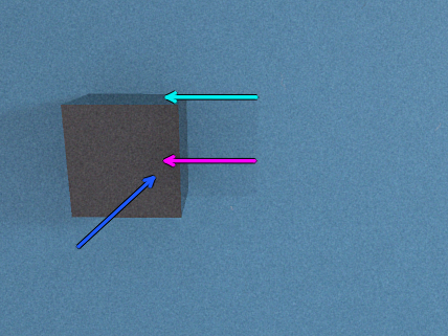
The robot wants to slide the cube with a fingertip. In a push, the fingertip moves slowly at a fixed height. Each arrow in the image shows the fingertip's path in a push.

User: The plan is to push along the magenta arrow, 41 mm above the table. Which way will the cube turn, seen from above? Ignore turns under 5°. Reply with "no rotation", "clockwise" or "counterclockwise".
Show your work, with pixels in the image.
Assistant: The push goes from (254, 160) to (165, 160).
In the image, it goes mostly left.
The center of mass is at (132, 152). Projected to the push's height, it's at (126, 159).
The push's line passes through the center of mass.
Pushing left, through the center of mass, slides it with almost no turn.
Answer: no rotation
